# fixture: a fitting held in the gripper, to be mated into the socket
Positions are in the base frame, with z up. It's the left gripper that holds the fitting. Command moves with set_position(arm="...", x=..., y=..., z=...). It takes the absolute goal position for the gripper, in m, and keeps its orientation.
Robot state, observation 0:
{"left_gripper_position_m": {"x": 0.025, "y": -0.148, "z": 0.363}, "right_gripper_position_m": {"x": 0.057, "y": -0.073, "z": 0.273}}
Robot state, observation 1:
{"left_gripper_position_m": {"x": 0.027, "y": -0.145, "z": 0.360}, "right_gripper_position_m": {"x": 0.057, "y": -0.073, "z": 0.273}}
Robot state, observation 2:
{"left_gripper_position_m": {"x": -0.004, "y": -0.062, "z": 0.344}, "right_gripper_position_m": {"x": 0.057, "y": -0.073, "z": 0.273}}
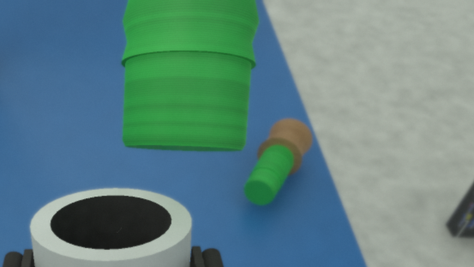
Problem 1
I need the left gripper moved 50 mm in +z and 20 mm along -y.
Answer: set_position(arm="left", x=-0.004, y=-0.082, z=0.394)
